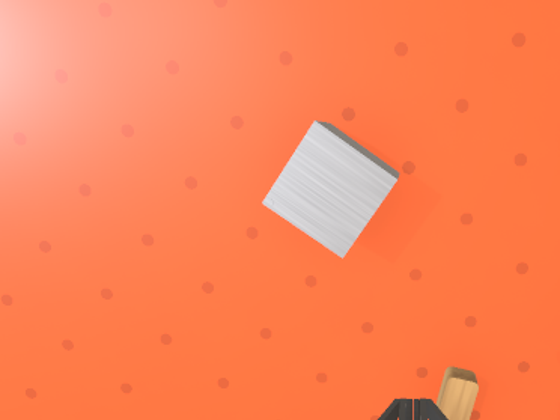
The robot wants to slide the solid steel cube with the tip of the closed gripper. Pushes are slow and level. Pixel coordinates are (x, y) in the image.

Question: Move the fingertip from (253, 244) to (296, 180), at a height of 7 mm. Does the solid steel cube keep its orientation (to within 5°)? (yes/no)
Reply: no

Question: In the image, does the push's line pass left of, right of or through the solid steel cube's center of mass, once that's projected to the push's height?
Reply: Left of it

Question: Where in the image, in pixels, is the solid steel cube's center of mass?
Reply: (336, 187)

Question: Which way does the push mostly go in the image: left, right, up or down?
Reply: up
